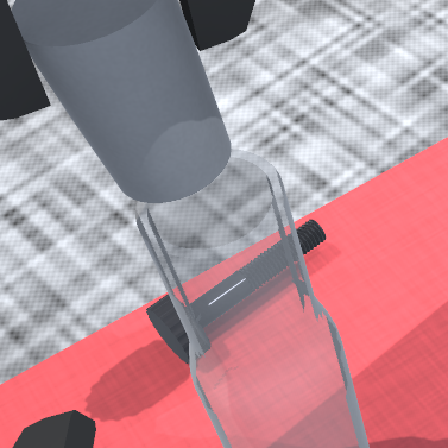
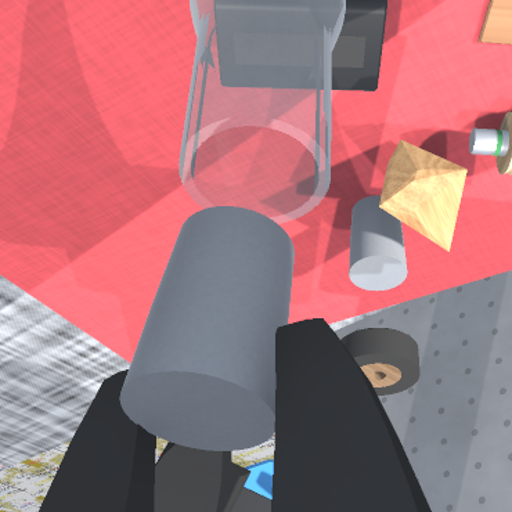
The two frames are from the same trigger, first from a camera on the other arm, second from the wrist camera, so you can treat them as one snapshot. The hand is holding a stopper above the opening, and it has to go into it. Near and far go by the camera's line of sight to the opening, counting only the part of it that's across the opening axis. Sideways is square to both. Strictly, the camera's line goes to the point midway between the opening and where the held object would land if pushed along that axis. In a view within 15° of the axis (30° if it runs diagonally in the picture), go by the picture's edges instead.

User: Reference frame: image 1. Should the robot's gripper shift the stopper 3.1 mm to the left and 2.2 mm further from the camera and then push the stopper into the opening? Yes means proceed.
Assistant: No. That move goes the wrong way. Swing the stopper's tail end 5 degrees to the right and 4 degrees nearer to the camera, pivoting on its leading end. Shift the stopper 3.1 mm to the right and 2.2 mm further from the camera. Then slide it straight in.
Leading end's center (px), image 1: (173, 160)
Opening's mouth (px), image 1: (210, 201)
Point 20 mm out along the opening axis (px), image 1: (177, 112)
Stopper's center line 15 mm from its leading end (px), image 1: (135, 86)
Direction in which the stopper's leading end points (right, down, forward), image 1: [0.15, 0.61, 0.78]
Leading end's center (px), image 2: (236, 247)
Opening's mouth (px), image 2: (255, 175)
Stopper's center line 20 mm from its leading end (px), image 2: (213, 350)
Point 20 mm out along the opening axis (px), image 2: (247, 271)
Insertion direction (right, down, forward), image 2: [0.02, -0.84, 0.54]
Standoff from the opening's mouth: 13.0 mm
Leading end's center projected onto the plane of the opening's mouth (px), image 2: (242, 187)
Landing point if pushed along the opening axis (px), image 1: (195, 215)
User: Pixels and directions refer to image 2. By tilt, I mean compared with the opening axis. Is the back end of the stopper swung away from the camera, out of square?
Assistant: No
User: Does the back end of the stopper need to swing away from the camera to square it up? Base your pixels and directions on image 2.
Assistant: Yes
